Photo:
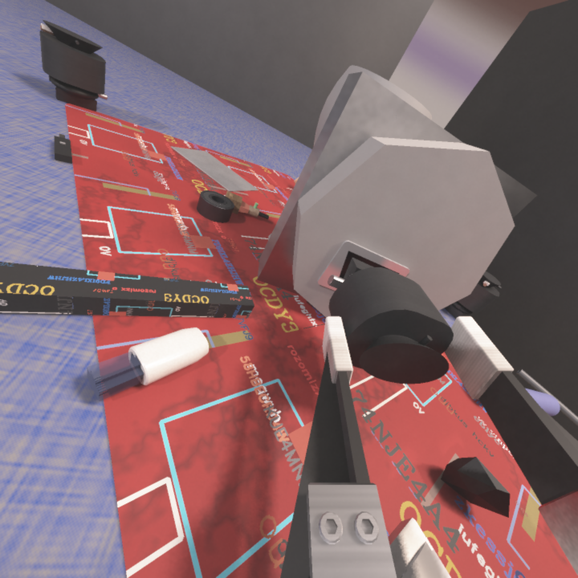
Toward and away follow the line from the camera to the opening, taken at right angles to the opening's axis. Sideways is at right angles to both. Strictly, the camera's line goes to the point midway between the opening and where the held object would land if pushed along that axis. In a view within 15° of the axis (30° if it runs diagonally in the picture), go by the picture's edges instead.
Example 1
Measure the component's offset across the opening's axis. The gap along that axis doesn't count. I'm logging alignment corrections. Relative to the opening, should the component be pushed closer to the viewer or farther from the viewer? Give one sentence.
It should be pushed farther from the viewer.
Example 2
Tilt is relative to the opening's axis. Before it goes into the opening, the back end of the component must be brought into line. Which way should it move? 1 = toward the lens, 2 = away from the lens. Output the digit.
1
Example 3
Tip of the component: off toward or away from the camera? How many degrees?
Toward, 2°
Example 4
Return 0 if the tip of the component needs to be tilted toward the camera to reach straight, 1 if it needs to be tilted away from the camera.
1
